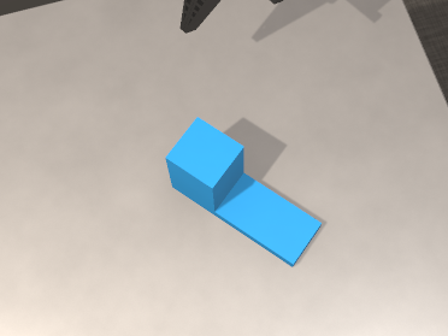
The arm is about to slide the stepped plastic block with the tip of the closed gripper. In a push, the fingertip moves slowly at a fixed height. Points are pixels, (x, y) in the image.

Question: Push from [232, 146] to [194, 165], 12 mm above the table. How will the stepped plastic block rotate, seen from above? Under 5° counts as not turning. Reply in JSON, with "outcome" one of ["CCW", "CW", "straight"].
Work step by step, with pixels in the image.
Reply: In the image, it goes mostly left.
The center of mass is at [219, 178]. Projected to the push's height, it's at [219, 185].
The push's line passes above the center of mass.
Pushing left, above the center of mass, turns it counterclockwise.
Answer: {"outcome": "CCW"}
